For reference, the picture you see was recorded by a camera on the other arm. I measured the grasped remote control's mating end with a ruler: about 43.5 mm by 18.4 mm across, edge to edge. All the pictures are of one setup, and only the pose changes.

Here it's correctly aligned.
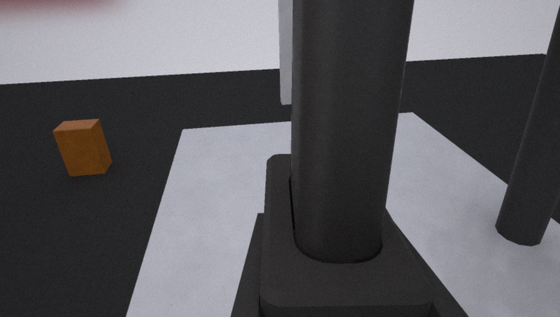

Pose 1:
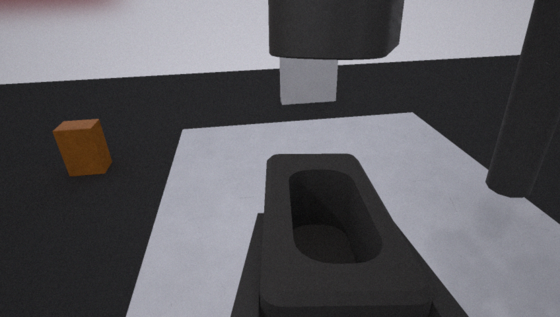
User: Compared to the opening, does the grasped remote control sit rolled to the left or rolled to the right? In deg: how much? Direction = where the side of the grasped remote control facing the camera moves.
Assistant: left, 22.3°

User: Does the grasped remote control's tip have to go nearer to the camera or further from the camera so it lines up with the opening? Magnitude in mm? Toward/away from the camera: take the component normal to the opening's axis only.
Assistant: further, 8 mm
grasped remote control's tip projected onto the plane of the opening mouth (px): (332, 222)

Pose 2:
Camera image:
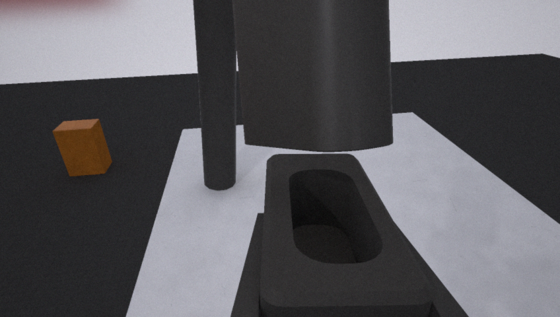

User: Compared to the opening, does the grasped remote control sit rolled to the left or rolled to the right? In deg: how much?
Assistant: right, 31.0°

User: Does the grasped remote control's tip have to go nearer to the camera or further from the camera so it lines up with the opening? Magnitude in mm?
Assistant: further, 1 mm
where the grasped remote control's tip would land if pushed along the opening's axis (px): (305, 205)

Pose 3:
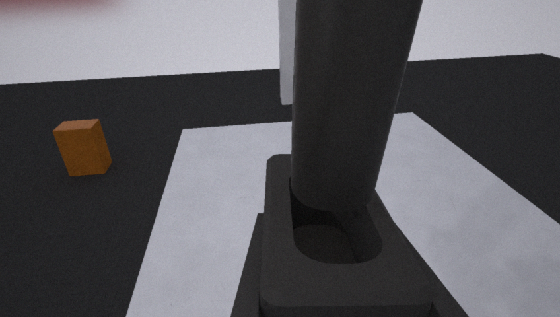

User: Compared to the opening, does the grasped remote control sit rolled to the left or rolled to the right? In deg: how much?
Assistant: left, 2.8°

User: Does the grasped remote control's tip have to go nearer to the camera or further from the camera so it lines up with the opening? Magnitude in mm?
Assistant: nearer, 4 mm
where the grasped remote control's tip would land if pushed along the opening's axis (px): (324, 196)
